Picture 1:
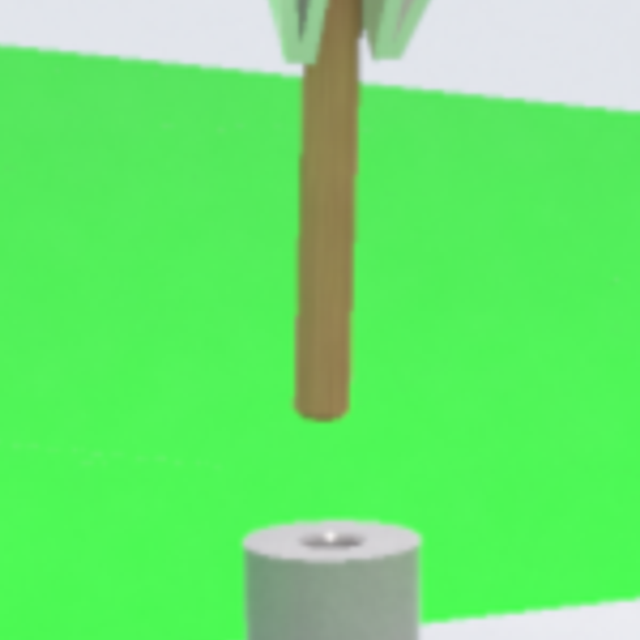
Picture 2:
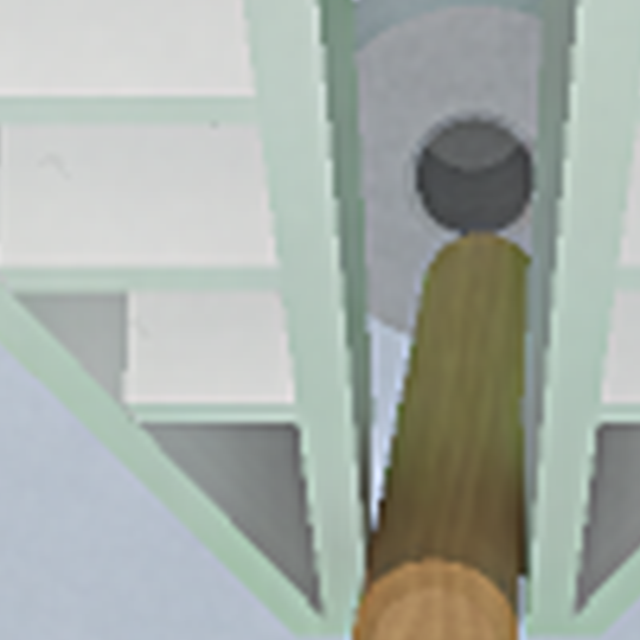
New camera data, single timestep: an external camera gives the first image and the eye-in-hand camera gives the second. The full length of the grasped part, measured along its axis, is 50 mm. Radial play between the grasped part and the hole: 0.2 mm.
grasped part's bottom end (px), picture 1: [321, 417]
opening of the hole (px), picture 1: [331, 540]
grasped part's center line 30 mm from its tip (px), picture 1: [330, 93]
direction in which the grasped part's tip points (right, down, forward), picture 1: [-0.01, 0.95, 0.31]
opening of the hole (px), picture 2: [475, 180]
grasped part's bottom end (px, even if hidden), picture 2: [482, 287]
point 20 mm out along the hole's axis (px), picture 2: [478, 277]
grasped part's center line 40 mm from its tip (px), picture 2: [446, 554]
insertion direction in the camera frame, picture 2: [0.00, -0.33, 0.94]
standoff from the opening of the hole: 11.2 mm
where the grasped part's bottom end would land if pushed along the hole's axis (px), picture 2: [480, 233]
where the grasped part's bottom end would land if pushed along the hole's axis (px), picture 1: [322, 534]
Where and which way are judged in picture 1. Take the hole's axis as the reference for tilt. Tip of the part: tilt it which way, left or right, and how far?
2° to the right
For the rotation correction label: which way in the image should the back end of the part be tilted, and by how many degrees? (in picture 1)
Left, 2°
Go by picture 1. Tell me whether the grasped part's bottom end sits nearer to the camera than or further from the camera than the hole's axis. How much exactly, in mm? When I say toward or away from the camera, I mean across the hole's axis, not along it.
further, 2.4 mm
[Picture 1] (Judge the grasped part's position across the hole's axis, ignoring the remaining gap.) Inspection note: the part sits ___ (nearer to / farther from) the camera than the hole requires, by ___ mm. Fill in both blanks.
Farther from, 2.4 mm
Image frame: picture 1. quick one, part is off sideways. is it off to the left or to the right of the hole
to the left
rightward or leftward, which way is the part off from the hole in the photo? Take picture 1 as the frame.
leftward
